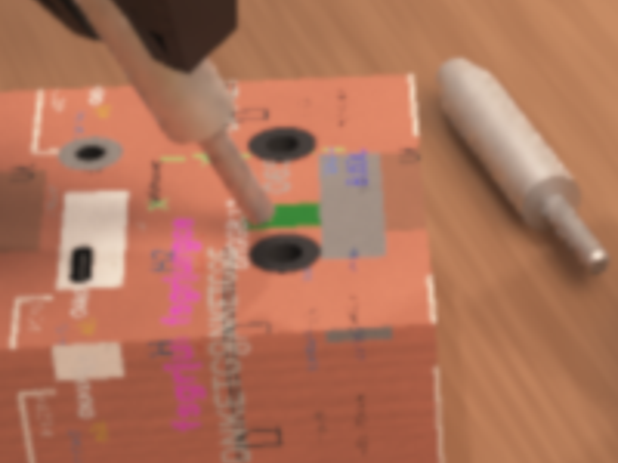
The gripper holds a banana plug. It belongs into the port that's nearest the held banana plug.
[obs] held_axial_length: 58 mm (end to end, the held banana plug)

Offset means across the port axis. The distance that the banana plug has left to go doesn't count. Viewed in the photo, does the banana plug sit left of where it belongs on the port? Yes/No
Yes

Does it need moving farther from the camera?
No.

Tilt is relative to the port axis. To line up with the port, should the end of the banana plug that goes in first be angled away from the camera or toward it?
toward

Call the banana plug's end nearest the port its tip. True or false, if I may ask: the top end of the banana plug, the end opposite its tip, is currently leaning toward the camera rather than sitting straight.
True

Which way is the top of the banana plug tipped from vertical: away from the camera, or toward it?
toward

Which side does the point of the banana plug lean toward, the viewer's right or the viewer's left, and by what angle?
The viewer's right, 21°

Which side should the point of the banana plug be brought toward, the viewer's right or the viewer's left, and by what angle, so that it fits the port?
The viewer's left, 21°

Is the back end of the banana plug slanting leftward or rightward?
It slants leftward.
